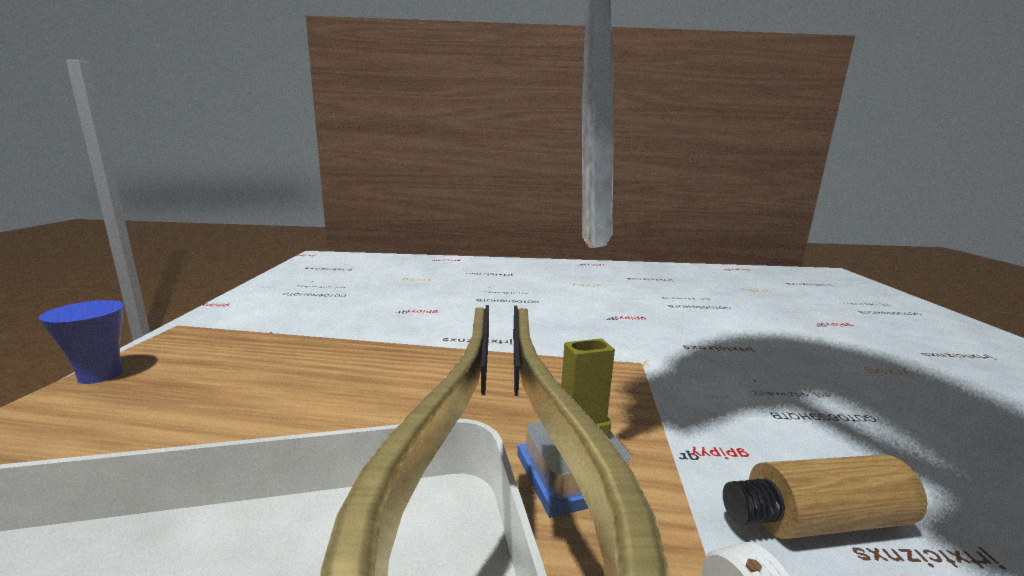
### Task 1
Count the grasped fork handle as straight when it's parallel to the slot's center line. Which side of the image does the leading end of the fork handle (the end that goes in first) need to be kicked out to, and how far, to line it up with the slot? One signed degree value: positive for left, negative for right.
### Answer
5°
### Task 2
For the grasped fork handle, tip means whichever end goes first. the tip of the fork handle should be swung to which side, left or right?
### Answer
left
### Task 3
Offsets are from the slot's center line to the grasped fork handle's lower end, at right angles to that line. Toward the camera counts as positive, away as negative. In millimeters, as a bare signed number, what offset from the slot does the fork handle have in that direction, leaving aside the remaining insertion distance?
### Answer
-2.7
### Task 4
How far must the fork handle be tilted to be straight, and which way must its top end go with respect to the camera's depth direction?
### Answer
3 degrees, top end away from the camera
